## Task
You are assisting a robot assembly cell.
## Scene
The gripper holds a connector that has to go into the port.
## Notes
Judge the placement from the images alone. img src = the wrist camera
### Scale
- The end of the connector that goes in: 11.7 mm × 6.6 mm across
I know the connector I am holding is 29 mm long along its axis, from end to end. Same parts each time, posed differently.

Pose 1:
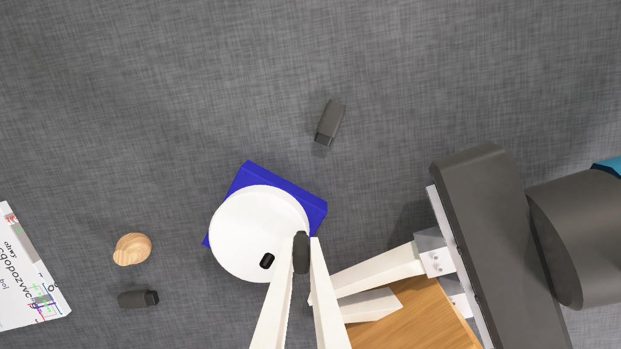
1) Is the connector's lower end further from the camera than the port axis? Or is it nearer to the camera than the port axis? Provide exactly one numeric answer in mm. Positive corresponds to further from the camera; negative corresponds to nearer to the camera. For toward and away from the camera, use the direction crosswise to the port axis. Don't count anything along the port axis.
-22
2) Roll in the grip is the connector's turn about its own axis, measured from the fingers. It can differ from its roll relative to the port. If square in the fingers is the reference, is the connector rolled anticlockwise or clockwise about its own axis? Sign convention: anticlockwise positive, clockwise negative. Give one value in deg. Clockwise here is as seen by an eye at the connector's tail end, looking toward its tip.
2
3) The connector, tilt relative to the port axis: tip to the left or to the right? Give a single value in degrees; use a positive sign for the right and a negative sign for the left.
-4
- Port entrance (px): (267, 261)
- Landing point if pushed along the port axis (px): (301, 238)
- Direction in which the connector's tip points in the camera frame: [-0.04, -0.29, 0.96]

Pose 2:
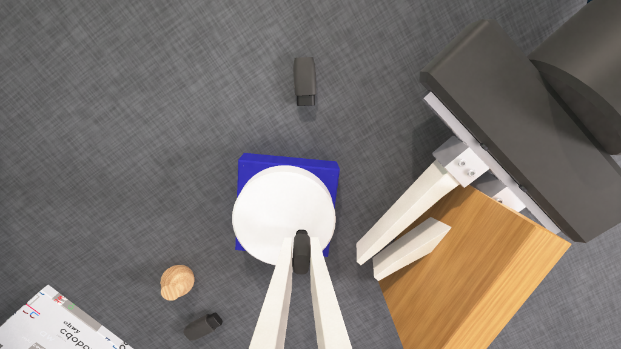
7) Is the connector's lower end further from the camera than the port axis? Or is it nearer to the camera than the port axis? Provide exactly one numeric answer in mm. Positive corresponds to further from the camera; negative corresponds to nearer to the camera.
0
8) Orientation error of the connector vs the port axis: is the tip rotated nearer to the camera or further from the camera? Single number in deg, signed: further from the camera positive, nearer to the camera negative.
1
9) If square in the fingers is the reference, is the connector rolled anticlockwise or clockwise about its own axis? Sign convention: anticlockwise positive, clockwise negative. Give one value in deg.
-5
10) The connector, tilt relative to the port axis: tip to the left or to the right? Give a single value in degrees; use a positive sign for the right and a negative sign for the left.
0
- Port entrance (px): (301, 238)
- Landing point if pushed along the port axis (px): (301, 238)
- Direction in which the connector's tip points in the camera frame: [-0.04, -0.29, 0.96]

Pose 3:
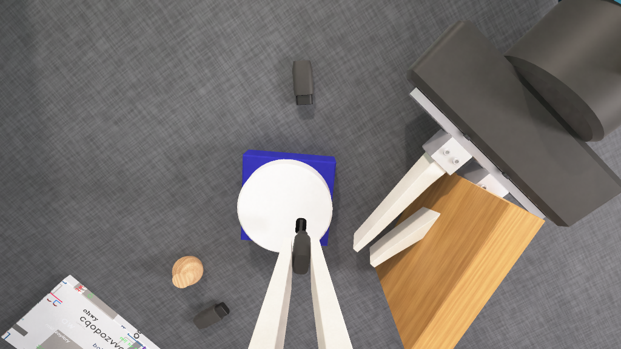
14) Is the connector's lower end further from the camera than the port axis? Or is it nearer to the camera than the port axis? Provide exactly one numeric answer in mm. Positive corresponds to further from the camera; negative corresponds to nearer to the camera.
1
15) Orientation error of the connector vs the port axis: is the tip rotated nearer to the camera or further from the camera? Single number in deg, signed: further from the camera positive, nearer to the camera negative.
-1
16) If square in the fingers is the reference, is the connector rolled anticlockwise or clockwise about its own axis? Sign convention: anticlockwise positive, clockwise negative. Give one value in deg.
-9
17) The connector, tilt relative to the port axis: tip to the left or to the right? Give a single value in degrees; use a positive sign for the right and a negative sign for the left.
-2
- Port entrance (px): (300, 226)
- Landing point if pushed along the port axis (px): (302, 227)
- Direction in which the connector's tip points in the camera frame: [-0.04, -0.29, 0.96]

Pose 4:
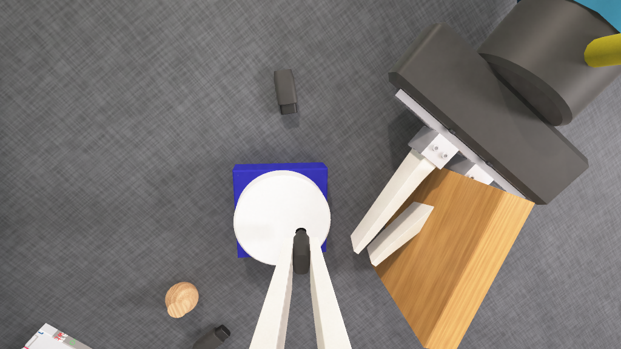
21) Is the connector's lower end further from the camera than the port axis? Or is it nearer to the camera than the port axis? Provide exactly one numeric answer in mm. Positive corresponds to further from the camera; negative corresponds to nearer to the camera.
-4
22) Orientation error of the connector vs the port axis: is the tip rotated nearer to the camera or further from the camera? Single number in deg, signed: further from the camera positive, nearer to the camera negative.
-1
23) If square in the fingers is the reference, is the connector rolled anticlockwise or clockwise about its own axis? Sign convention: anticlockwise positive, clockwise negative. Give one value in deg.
0
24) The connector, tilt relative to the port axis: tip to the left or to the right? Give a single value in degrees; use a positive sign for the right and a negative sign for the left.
7
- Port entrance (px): (300, 236)
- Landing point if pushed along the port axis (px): (299, 230)
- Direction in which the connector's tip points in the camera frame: [-0.04, -0.29, 0.96]

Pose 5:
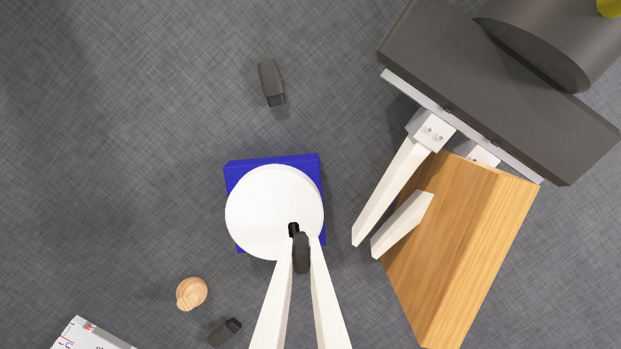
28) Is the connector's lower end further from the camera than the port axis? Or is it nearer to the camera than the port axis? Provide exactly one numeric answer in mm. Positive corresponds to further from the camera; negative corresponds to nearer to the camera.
1
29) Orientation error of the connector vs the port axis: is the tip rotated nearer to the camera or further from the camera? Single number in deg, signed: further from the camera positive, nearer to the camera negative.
1
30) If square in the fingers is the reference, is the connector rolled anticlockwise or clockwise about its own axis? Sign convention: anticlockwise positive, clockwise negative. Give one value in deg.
6
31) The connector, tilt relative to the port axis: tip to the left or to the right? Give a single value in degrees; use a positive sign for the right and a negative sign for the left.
0
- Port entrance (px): (293, 230)
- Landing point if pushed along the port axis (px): (301, 232)
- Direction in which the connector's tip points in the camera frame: [-0.03, -0.26, 0.96]

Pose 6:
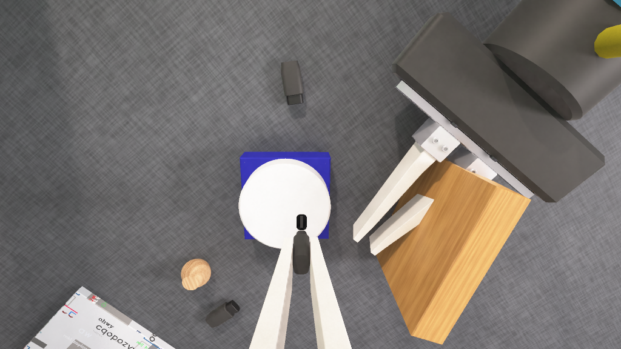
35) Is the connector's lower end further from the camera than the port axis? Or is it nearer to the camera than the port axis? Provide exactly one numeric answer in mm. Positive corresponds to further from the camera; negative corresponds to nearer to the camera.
0
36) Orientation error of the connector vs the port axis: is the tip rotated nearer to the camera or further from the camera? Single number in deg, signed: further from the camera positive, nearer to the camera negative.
0
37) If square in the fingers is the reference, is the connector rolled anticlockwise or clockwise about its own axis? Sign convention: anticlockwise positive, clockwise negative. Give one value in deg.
0
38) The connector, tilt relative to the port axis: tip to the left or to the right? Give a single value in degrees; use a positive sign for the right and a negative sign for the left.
0
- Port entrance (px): (301, 222)
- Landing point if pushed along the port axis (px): (301, 222)
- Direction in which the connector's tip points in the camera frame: [-0.04, -0.29, 0.96]

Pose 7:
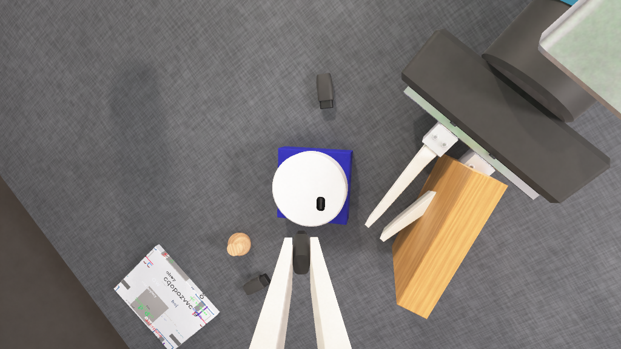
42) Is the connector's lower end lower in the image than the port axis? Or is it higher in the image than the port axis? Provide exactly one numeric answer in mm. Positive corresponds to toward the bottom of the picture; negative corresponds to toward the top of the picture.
4
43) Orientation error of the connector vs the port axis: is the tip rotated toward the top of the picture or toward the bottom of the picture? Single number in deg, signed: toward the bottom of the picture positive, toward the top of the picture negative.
-6
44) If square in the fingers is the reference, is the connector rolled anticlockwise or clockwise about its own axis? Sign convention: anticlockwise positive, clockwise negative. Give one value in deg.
0
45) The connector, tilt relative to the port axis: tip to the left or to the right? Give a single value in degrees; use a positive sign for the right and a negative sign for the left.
-14
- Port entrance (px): (320, 203)
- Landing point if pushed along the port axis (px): (321, 208)
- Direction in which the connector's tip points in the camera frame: [-0.04, -0.29, 0.96]

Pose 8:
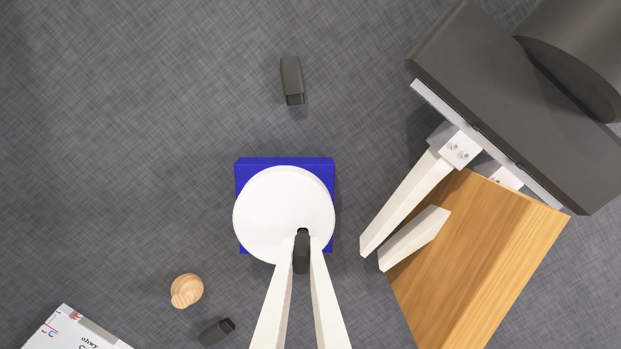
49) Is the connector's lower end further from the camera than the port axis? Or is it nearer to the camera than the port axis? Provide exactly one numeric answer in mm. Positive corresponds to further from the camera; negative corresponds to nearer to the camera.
0
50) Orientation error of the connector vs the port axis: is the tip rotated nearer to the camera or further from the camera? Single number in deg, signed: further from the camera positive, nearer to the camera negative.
-2
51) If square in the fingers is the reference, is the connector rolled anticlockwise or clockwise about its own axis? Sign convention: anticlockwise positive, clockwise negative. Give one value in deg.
-3
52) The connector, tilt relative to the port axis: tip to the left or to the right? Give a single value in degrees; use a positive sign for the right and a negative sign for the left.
2
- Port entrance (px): (302, 236)
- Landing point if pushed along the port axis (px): (302, 236)
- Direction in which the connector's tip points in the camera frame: [0.00, -0.32, 0.95]
